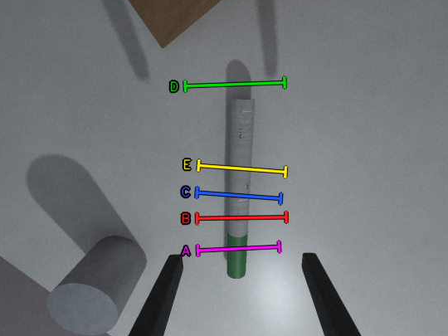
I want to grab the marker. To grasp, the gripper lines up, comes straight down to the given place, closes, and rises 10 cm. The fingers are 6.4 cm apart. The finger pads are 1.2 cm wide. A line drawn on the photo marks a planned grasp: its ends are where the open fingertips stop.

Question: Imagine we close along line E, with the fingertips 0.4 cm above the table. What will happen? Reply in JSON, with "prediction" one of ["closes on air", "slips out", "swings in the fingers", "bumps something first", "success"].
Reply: {"prediction": "success"}
